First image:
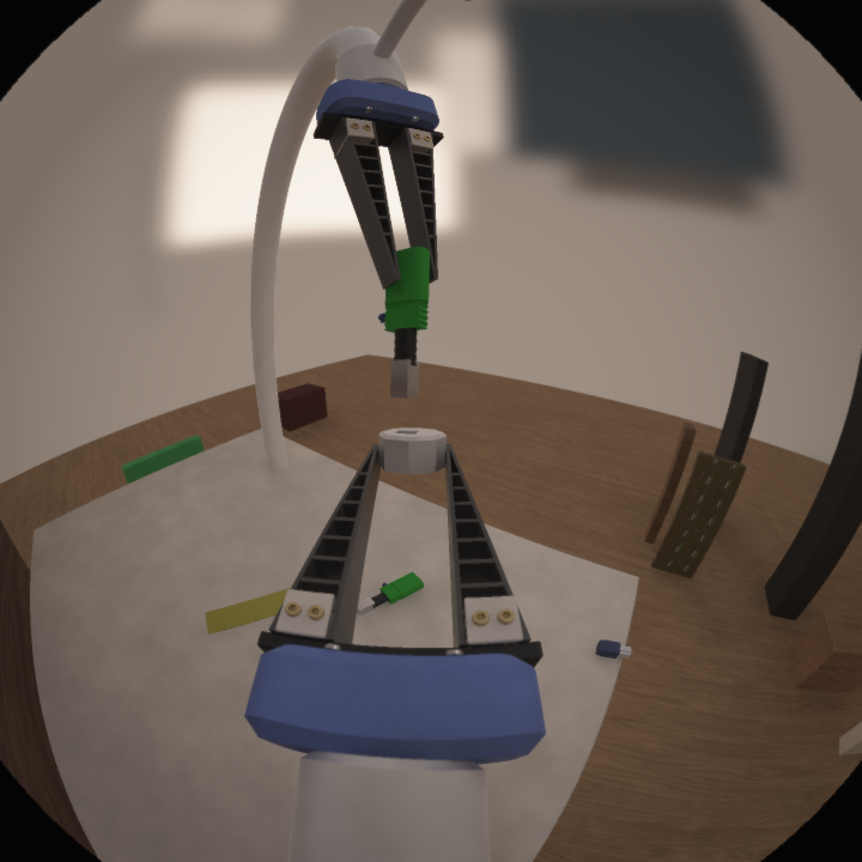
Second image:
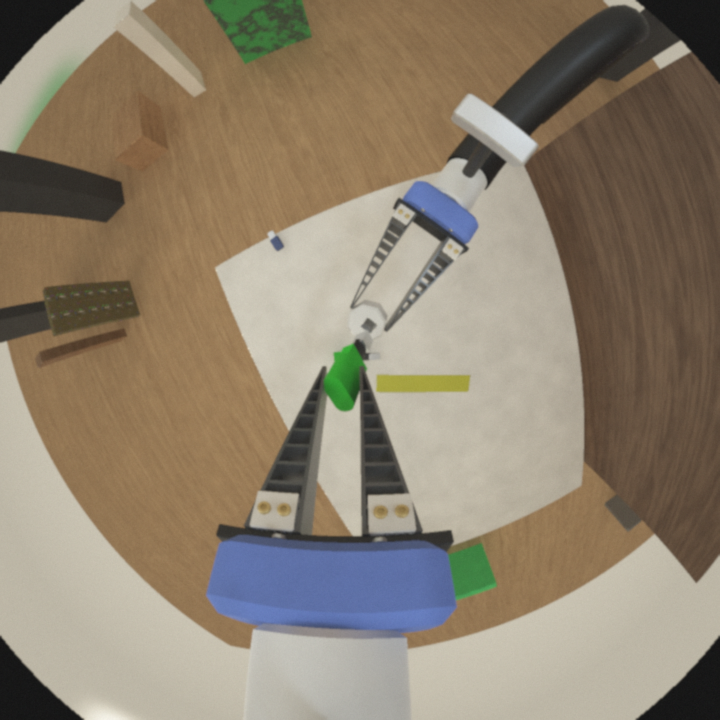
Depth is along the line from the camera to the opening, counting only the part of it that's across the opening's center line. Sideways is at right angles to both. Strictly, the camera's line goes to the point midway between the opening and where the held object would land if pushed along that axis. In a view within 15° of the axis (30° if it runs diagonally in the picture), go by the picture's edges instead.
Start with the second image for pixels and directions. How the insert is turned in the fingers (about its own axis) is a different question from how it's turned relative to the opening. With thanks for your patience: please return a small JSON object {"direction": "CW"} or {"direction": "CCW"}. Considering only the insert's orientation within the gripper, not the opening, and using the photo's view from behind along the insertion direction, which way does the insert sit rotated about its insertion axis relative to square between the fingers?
{"direction": "CCW"}

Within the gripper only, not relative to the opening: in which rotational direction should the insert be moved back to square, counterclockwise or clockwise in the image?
Clockwise

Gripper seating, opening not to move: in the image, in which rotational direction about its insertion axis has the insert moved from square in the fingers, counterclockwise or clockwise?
Counterclockwise

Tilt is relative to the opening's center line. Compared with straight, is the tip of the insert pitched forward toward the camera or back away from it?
The tip is pitched forward toward the camera.

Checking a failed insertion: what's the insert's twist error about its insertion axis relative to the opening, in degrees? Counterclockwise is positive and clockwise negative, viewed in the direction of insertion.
-27°

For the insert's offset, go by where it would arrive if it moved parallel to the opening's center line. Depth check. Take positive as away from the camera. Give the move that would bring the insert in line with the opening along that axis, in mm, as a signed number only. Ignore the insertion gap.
-4
